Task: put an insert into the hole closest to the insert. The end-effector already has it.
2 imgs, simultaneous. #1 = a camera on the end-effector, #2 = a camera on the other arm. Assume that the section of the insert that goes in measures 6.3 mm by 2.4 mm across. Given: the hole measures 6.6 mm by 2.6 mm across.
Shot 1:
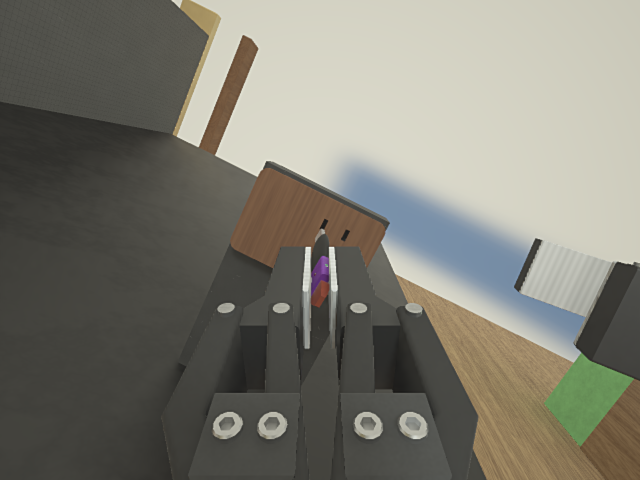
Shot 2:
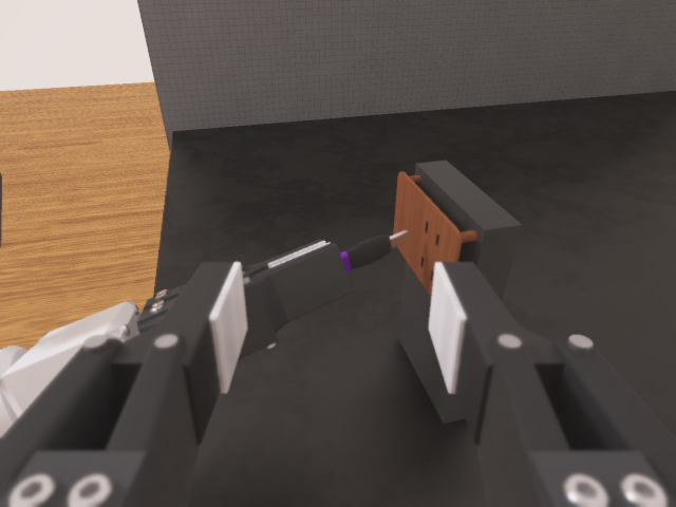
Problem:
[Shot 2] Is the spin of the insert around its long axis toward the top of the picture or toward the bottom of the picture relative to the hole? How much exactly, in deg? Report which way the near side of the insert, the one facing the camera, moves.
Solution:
Down, 2 degrees
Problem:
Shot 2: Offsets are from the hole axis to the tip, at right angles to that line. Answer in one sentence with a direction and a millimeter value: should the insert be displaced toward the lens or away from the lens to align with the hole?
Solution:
It should be displaced 1.8 mm toward the lens.
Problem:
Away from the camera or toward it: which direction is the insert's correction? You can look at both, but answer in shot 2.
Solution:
Toward the camera.
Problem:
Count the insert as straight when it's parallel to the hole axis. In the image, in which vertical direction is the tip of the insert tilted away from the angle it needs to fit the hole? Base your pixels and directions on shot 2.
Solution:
Up
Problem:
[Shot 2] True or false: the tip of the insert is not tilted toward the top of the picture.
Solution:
False
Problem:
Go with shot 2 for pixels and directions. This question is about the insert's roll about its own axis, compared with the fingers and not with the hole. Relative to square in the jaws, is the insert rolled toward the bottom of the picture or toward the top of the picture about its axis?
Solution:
Down
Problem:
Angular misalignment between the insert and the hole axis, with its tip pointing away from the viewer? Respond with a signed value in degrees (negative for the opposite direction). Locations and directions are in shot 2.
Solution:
2
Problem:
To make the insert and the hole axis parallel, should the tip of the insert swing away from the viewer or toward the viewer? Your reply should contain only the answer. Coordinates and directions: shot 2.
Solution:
Toward
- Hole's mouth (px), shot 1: (323, 224)
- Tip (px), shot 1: (320, 233)
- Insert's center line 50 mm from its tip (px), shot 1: (320, 287)
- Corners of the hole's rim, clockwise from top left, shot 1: (324, 218), (328, 220), (323, 231), (319, 229)
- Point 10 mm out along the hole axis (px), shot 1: (322, 228)
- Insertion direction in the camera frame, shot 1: [0.07, -0.21, 0.98]
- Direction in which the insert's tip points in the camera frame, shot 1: [0.00, -0.43, 0.90]
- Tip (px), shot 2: (408, 235)
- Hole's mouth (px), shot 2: (426, 227)
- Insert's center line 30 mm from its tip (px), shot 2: (356, 257)
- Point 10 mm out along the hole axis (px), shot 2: (408, 229)
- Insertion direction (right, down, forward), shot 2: [0.97, -0.15, 0.22]
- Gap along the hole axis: 10.0 mm
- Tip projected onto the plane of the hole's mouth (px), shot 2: (425, 232)
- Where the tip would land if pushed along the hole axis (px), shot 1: (321, 230)
